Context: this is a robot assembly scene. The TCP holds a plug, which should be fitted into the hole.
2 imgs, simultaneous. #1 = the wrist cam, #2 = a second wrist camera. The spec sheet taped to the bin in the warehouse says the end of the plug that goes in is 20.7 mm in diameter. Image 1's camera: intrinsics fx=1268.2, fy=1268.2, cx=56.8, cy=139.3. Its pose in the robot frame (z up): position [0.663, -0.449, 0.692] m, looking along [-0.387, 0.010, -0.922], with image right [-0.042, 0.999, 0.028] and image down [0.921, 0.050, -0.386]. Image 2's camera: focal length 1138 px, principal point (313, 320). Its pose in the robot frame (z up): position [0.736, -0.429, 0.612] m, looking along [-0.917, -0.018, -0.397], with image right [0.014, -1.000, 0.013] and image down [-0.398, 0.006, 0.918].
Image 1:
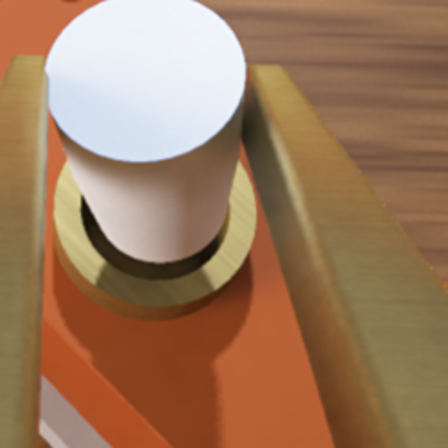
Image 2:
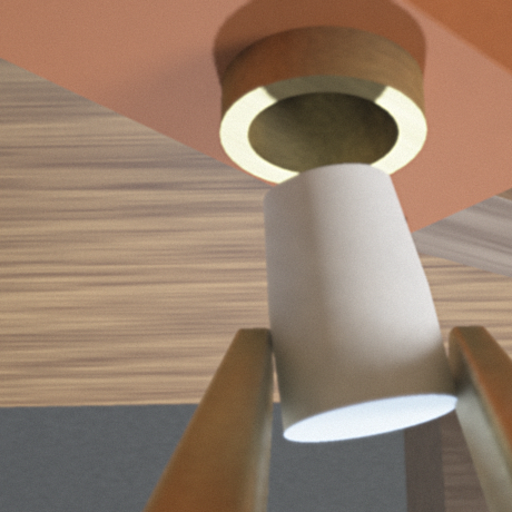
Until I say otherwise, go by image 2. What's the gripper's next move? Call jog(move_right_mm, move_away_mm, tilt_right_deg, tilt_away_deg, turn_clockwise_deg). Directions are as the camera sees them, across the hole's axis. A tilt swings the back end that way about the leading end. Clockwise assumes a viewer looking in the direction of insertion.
jog(-0.3, 3.1, -9, -8, 0)
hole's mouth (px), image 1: (155, 208)
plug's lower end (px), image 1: (161, 203)
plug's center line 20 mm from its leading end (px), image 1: (150, 123)
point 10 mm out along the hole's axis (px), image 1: (162, 182)
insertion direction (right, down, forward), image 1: [-0.03, 0.39, 0.92]
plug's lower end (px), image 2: (326, 192)
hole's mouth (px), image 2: (323, 136)
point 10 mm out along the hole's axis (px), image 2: (324, 200)
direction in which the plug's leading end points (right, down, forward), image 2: [-0.18, -0.95, 0.27]
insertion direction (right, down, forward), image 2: [-0.01, -0.92, 0.40]
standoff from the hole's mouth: 11 mm
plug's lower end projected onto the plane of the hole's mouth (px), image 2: (325, 123)
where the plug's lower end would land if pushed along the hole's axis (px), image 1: (153, 229)
